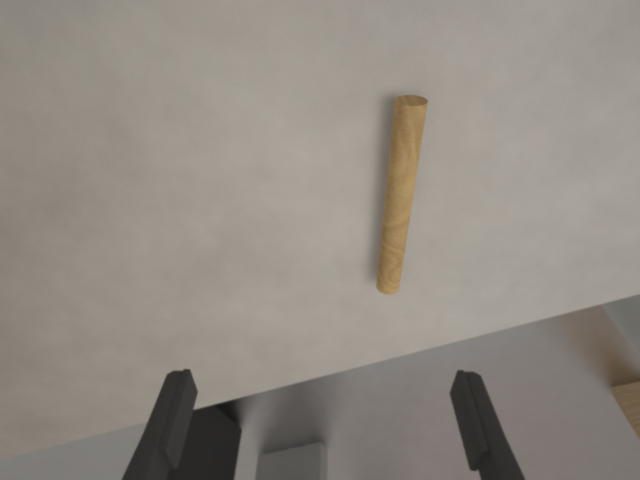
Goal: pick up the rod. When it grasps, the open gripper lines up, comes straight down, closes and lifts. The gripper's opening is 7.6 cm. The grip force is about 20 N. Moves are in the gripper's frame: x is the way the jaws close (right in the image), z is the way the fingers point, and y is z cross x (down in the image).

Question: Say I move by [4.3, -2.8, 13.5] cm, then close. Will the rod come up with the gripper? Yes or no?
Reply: Yes

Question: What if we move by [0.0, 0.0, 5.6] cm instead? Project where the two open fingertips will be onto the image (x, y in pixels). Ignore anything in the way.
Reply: [229, 255] and [418, 255]

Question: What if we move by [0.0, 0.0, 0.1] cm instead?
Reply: [195, 377] and [452, 378]

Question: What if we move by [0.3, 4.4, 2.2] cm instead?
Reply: [235, 394] and [424, 395]

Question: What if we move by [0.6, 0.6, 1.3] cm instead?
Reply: [227, 355] and [458, 356]

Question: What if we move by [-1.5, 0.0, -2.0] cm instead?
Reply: [116, 450] and [413, 452]

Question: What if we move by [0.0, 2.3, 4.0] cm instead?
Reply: [230, 323] and [417, 324]

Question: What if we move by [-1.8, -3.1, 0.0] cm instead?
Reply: [100, 308] and [406, 309]

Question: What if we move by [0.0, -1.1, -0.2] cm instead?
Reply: [184, 363] and [462, 364]
